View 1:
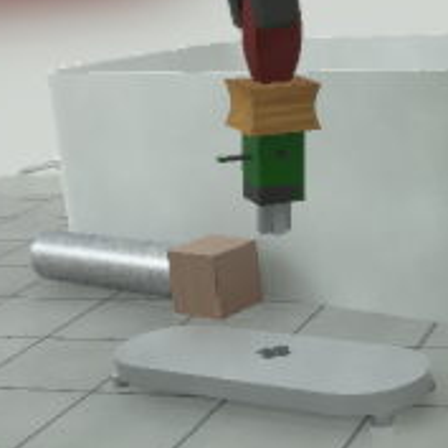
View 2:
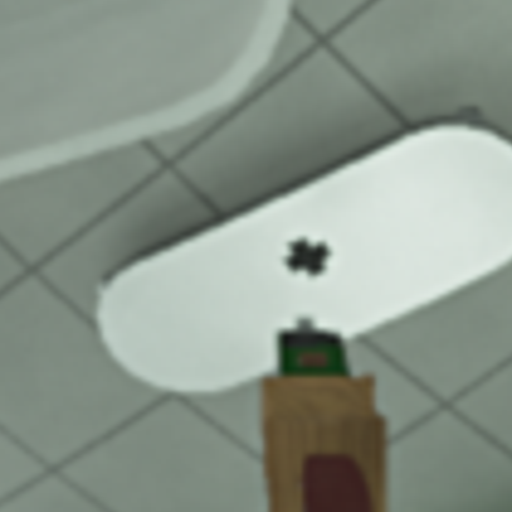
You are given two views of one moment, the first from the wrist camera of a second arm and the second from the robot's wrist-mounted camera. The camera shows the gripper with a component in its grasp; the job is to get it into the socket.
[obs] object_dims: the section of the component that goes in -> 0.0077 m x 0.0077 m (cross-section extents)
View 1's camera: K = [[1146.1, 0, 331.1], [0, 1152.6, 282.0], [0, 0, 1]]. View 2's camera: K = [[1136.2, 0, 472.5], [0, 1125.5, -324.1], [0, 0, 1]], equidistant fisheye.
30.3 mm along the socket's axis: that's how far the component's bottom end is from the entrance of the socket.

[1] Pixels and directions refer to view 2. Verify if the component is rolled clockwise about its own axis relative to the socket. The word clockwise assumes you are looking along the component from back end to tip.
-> yes
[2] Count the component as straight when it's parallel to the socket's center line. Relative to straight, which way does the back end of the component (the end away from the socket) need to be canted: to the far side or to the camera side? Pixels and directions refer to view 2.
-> Far side
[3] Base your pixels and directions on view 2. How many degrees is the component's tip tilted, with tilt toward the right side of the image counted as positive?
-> -5°
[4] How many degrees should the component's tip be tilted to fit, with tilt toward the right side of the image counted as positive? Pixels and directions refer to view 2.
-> 5°
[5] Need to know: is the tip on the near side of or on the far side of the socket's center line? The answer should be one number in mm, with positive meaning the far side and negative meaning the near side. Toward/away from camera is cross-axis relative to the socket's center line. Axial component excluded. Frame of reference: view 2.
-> -3
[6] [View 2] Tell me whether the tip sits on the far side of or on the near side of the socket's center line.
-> near side
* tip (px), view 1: x=273, y=230
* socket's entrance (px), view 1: x=274, y=352
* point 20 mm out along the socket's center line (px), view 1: x=265, y=274
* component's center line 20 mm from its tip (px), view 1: x=273, y=149
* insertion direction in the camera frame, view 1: [0.09, 0.96, 0.28]
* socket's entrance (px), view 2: x=307, y=257
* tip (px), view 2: x=304, y=336
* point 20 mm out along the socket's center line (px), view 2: x=305, y=317
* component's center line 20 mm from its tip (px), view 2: x=315, y=407
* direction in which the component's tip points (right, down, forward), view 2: [-0.21, 0.03, 0.98]
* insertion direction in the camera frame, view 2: [-0.11, -0.03, 0.99]
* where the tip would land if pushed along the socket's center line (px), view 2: x=307, y=241
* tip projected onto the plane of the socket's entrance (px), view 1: x=286, y=348
